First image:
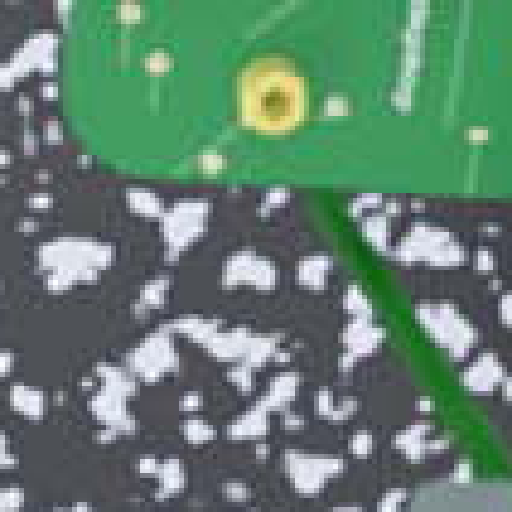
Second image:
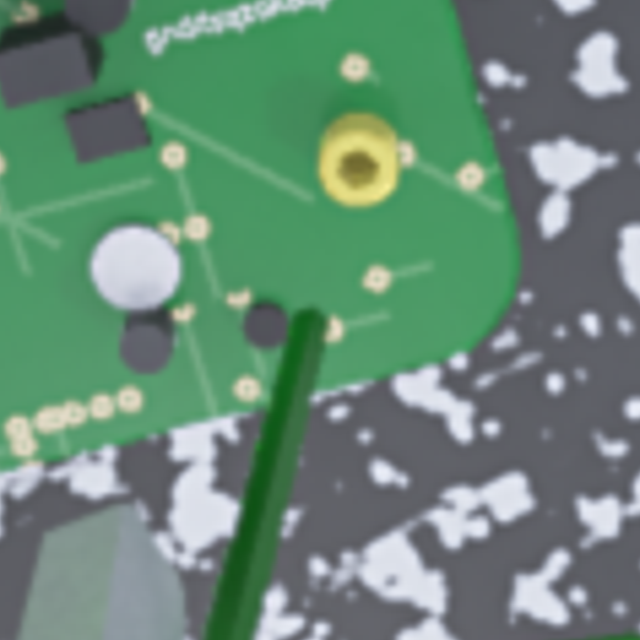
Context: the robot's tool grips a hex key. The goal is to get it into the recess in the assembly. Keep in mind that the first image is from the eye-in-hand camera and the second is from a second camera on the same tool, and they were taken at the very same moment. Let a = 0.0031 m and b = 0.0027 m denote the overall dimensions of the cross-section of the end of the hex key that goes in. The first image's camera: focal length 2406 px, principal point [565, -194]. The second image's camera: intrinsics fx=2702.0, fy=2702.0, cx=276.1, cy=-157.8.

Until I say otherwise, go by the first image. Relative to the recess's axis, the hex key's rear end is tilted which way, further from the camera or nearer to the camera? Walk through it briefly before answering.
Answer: Tip at [322, 200]
30 mm back along its center line: [426, 361]
If it were straight, that would be at [381, 363]
The difference has a component of 16.1 px further from the camera
At about 11.73 px/mm, that's 16.1 / 11.73 = 1.4 mm
Its rear end leans asin(1.4 / 30) = 3° that way, so its tip points nearer to the camera
Final answer: Further

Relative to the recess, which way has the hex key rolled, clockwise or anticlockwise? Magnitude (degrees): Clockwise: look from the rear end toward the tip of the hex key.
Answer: Unclear from this view: probably between 11 degrees clockwise and 24 degrees anticlockwise. A closer look or another angle would help.

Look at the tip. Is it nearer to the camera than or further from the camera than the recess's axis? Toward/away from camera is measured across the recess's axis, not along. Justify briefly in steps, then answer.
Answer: The first image: tip at [322, 200], recess at [276, 104]
The second image: tip at [309, 325], recess at [358, 169]
Let g be the gap along the axis, d the offset away from the first image's camera, and s the offset to the right in the first image
s ≈ 1.1 mm
In the first image it looks 9.1 mm out along the axis: 0.39 g + 0.92 d - 0.01 s = 9.1
In the second image it looks 11.3 mm out along the axis: 0.34 g - 0.66 d - 0.67 s = 11.3
Solving: g = 30.0 mm, d = -2.8 mm
Final answer: Nearer

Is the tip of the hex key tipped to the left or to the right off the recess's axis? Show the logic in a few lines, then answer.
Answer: Tip at [322, 200]
30 mm back along its center line: [426, 361]
If it were straight, that would be at [381, 363]
The difference has a component of 43.6 px to the right
At about 13.39 px/mm, that's 43.6 / 13.39 = 3.3 mm
Its rear end leans asin(3.3 / 30) = 6° that way, so its tip points to the left
Final answer: Left
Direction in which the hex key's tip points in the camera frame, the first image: [-0.35, -0.26, 0.90]
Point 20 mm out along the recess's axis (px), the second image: [353, 259]
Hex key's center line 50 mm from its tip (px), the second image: [239, 596]
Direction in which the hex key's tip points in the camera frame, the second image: [0.09, -0.11, 0.99]
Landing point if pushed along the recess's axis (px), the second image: [323, 180]
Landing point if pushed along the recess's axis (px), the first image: [277, 75]

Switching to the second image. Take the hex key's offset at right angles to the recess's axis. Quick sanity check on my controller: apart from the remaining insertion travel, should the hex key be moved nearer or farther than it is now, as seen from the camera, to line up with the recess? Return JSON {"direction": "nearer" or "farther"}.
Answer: {"direction": "nearer"}

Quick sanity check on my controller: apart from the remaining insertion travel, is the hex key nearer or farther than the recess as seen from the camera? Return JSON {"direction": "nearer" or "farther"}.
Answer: {"direction": "farther"}
